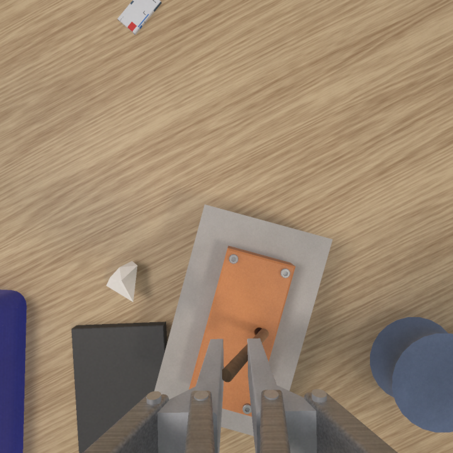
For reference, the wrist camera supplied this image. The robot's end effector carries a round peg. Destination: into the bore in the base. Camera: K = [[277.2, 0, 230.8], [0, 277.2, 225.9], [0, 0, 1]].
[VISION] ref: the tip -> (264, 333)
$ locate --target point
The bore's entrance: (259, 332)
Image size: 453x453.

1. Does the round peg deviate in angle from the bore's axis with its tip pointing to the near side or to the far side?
far side
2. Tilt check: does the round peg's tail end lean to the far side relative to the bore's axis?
no
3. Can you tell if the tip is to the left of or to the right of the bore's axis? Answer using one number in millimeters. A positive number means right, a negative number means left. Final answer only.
3.1
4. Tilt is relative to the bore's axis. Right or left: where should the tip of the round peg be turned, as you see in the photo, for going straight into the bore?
left
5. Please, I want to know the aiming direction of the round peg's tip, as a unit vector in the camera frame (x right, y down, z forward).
[0.39, 0.04, 0.92]
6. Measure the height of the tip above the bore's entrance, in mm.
1.1 mm
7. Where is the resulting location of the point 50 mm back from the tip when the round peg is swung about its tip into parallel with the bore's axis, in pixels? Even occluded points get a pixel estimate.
(275, 379)
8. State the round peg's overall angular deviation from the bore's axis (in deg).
23 degrees
